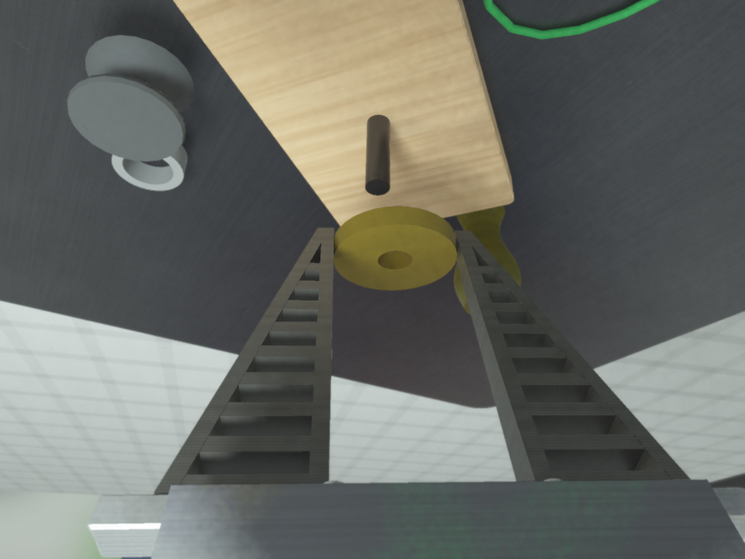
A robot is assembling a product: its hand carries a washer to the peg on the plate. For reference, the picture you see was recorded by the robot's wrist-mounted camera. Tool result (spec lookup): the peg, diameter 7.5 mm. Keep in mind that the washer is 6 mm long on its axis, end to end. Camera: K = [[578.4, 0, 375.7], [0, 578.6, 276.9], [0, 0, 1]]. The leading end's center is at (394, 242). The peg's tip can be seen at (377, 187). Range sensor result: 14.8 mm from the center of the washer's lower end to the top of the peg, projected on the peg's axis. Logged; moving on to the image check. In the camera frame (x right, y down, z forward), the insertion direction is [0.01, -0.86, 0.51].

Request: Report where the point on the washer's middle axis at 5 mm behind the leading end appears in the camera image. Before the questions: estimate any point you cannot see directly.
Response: (394, 256)
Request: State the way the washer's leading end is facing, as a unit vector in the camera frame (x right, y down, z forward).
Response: [-0.02, -0.86, 0.50]
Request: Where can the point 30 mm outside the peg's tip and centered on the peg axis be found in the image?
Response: (376, 274)
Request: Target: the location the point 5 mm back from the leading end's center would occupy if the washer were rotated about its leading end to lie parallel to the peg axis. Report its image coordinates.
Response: (394, 256)
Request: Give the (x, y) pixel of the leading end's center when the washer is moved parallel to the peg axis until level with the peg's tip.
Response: (394, 202)
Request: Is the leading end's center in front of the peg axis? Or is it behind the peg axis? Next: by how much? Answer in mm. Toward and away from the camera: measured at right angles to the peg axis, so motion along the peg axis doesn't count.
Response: 7.1 mm behind
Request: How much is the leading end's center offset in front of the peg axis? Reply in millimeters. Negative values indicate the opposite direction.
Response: -7.1
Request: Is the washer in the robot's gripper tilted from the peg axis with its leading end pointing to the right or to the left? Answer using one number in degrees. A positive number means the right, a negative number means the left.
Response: -2.1
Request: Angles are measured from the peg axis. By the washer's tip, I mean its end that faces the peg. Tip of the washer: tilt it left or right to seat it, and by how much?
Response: Right by 2.1°
